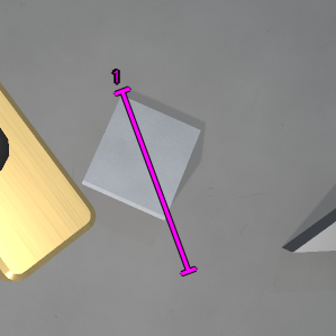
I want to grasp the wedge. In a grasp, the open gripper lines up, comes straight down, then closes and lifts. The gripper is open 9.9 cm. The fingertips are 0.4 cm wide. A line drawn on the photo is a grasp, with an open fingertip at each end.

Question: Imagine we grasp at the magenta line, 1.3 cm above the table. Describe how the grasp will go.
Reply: It slips out of the fingers as they lift.
